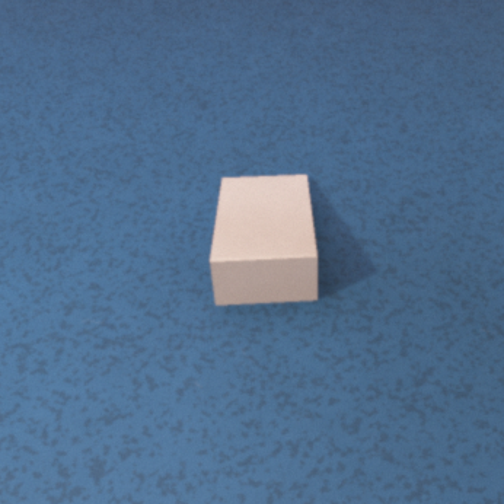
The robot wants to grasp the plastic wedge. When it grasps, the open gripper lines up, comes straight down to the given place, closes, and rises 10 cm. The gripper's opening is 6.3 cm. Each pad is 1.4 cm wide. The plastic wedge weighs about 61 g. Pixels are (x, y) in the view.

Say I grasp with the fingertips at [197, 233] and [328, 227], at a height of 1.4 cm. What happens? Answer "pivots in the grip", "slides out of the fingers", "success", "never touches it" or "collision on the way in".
success
